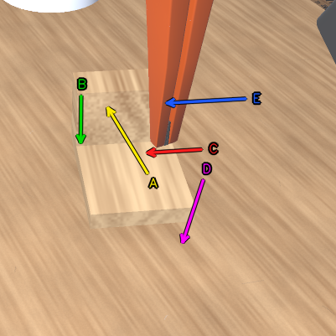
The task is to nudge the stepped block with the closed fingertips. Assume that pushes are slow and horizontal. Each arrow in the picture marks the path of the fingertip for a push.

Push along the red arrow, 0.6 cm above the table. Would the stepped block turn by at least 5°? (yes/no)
no
